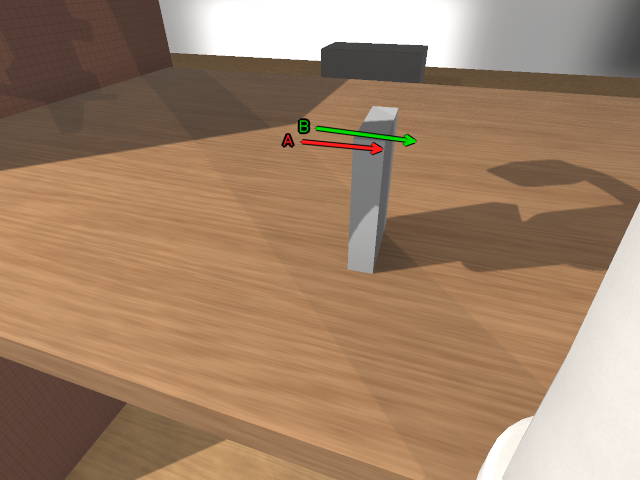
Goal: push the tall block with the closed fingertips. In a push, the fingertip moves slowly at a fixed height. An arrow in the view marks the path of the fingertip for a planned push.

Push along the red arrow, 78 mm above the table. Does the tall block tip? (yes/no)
yes
